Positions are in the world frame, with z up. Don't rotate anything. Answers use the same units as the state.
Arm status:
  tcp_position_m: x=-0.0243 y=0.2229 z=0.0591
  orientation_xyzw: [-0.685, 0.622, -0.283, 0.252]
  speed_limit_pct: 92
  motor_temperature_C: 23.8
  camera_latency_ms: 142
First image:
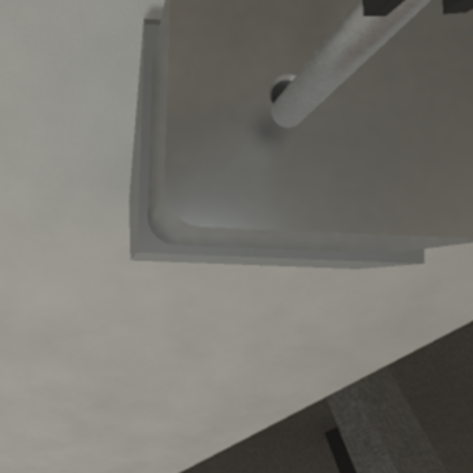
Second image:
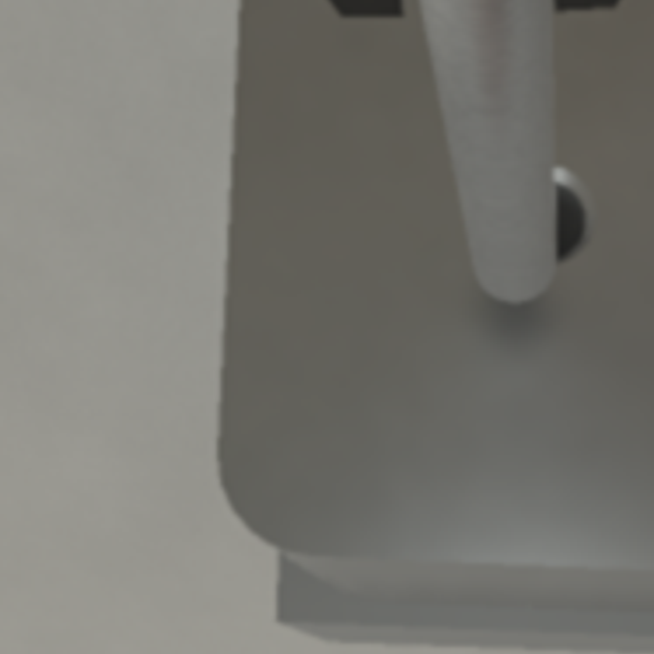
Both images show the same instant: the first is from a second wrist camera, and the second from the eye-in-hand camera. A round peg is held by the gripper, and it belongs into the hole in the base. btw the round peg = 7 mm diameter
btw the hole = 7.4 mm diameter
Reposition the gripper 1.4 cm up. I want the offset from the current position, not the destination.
x=0.0000 y=0.0000 z=0.0140

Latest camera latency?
142 ms
